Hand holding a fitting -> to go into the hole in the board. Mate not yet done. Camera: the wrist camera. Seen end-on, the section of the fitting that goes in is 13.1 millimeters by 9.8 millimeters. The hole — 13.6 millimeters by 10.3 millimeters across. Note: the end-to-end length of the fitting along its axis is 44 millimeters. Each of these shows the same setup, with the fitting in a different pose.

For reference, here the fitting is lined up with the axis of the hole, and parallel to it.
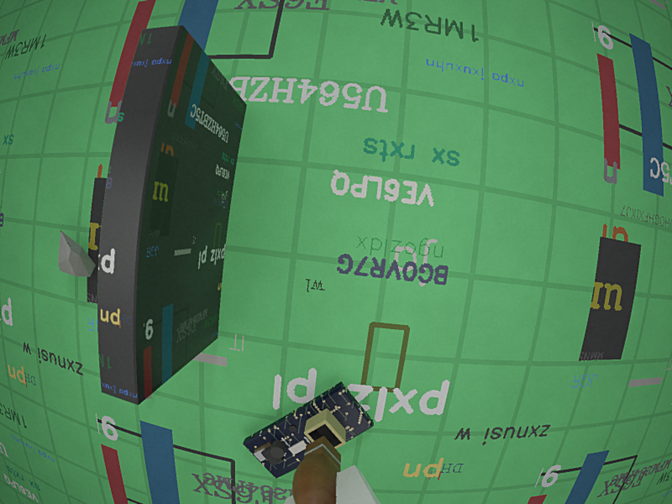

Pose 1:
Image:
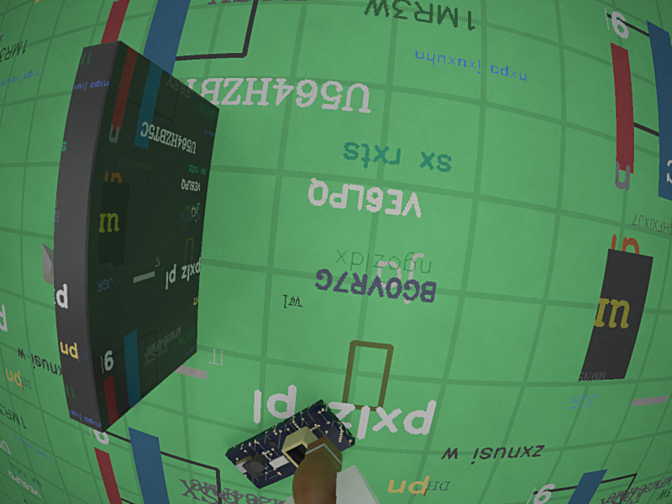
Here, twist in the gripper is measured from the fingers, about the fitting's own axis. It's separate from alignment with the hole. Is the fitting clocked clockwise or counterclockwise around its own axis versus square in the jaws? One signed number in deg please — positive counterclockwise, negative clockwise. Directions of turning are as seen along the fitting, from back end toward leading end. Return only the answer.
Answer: -1

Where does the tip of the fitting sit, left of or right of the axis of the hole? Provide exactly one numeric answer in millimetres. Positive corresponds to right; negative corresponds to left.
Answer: 9.4

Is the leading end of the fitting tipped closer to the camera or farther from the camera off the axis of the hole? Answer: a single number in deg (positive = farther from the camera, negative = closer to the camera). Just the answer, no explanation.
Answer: 2

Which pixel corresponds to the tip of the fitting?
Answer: (325, 448)

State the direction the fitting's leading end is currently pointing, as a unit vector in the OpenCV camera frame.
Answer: [0.05, -0.07, 1.00]

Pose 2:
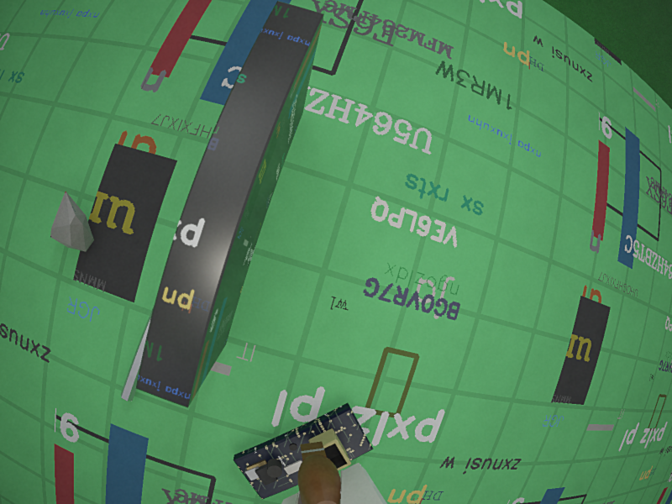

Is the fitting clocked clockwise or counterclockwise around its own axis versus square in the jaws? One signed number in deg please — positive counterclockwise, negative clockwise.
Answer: -31

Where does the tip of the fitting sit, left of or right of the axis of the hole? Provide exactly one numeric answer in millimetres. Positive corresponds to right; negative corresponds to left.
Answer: -7.9

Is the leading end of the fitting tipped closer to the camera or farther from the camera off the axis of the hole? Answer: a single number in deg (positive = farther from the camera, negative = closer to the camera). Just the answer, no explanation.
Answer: 0

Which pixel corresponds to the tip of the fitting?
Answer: (312, 454)

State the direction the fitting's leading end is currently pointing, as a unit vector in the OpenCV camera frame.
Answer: [-0.16, 0.03, 0.99]

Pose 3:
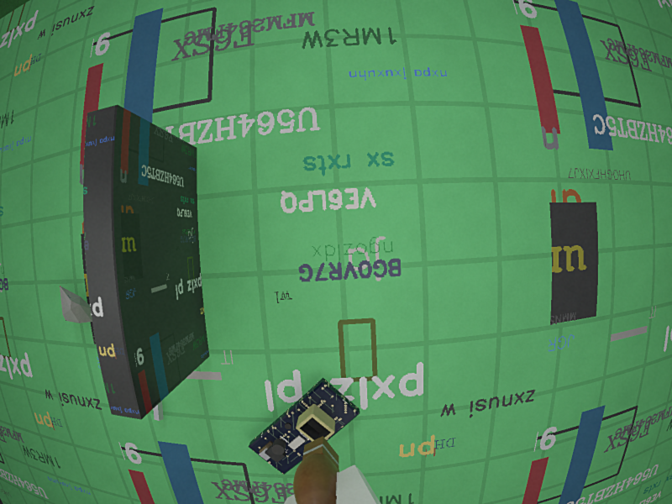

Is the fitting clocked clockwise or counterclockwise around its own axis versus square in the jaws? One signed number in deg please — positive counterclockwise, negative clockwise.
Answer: -4

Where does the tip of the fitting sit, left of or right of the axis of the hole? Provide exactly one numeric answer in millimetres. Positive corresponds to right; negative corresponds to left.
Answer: 4.5

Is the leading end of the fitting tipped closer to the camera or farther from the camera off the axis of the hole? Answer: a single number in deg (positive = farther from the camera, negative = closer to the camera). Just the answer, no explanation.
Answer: 1

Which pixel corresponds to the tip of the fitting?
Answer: (321, 449)

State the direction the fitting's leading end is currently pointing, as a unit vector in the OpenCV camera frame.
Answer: [-0.01, -0.05, 1.00]

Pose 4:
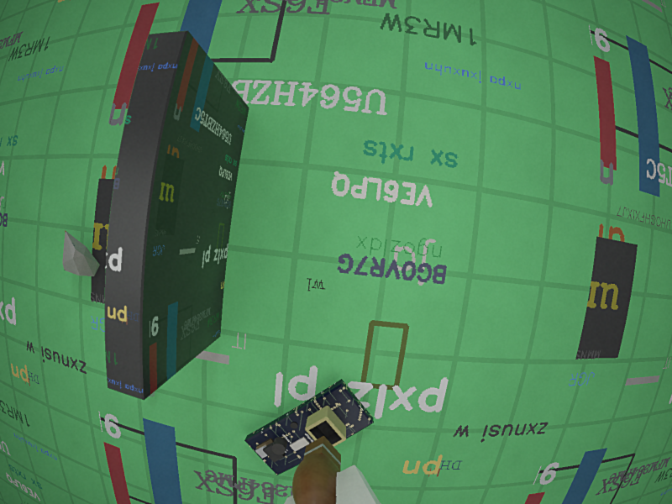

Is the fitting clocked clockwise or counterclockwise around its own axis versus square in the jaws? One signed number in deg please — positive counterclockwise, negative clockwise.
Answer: 0

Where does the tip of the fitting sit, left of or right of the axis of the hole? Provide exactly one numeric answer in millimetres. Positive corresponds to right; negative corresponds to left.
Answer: -0.1

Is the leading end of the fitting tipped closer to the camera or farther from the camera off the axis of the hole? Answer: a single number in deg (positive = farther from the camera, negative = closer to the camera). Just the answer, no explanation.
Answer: 0

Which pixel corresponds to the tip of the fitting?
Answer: (323, 449)

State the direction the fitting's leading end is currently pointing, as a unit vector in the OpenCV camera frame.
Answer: [0.03, -0.06, 1.00]

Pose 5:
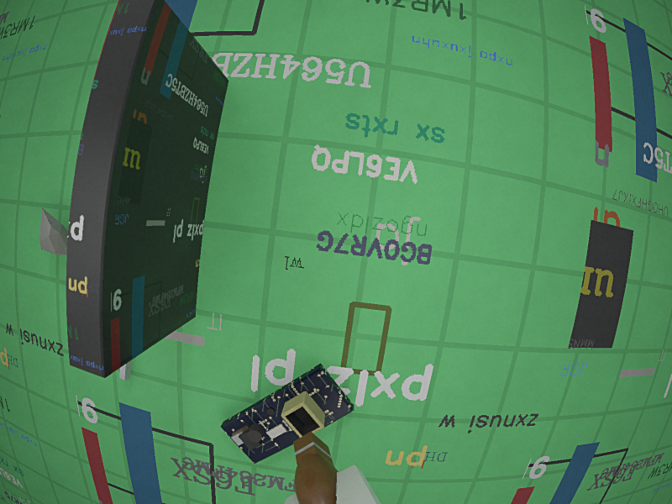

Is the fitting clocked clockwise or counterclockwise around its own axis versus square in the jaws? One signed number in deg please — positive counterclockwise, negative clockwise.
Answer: -1

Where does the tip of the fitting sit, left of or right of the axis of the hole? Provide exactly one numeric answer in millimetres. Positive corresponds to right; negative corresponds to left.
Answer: 5.2

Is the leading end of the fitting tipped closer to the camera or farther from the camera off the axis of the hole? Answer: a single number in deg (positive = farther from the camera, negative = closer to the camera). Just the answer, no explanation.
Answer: -8

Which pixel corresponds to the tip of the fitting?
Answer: (310, 443)

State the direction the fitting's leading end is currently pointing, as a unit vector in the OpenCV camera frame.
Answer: [-0.20, -0.25, 0.95]

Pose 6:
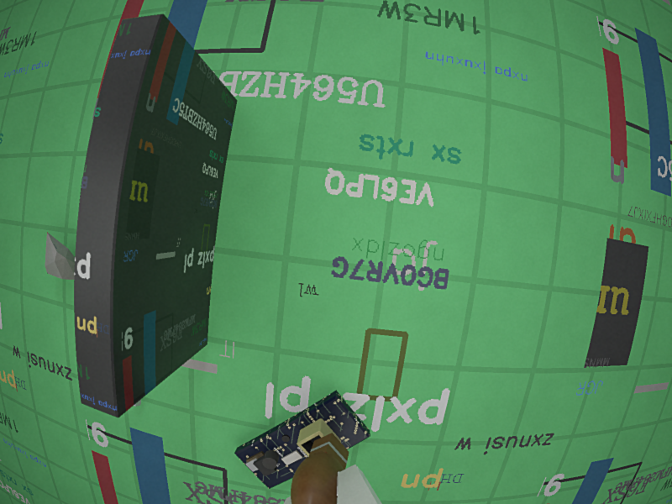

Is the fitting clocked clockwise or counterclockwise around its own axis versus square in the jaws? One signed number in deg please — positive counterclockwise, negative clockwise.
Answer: 0

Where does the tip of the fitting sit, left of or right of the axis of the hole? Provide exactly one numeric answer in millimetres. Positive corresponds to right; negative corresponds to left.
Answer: 5.7

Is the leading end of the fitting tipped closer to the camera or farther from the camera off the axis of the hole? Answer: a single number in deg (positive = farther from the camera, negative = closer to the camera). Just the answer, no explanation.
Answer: -6

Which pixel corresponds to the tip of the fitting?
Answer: (332, 445)

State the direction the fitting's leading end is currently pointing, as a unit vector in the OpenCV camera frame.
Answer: [0.16, -0.14, 0.98]

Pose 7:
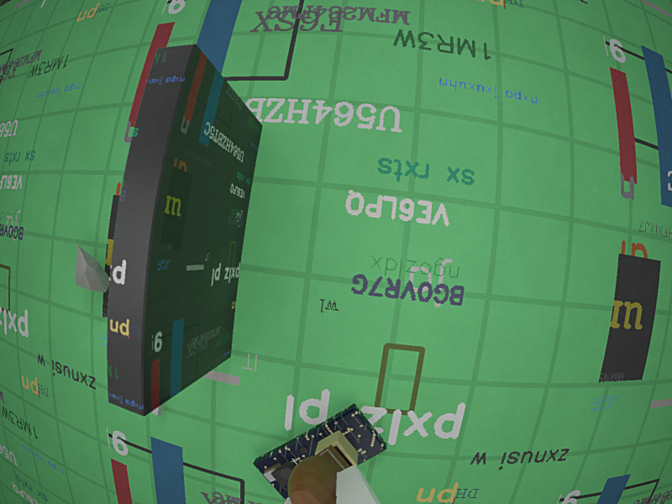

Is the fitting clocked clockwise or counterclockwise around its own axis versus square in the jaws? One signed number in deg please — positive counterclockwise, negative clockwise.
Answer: 5

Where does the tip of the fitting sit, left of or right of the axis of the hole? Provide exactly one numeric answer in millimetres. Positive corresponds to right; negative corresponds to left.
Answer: -1.7

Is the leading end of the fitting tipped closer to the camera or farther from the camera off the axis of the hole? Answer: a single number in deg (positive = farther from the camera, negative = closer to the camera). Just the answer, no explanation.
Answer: 8

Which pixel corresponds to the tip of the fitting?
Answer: (332, 459)

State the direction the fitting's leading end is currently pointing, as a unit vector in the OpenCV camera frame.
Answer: [0.19, 0.18, 0.96]
